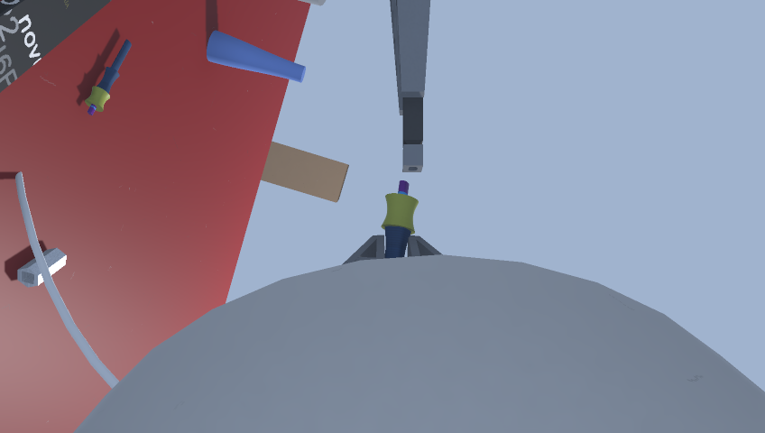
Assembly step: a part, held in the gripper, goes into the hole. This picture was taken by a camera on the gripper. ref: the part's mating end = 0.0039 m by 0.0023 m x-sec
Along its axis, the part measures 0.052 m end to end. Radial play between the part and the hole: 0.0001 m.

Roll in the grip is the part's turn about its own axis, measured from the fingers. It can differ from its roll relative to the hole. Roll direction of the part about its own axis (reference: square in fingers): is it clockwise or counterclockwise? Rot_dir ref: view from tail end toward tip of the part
counterclockwise

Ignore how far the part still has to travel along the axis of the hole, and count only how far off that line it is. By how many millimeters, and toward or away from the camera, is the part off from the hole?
2.1 mm away from the camera.

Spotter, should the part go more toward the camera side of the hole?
Yes

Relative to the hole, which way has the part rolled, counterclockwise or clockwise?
counterclockwise

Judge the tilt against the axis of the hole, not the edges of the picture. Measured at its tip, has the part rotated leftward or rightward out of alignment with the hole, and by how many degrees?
Rightward, 6.9°

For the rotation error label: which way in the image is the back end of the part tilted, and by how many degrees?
Left, 6.9°

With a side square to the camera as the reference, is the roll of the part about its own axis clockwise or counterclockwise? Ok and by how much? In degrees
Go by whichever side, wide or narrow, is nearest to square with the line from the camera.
Can't tell exactly from this view: somewhere between 19.0° counterclockwise and 55.0° counterclockwise. I'd look again from closer, or from another side.
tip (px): (404, 182)
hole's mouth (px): (412, 168)
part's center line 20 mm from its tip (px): (395, 247)
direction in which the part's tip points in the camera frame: [0.13, -0.96, 0.24]
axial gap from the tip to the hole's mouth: 3.6 mm
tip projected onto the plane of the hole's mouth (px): (404, 170)
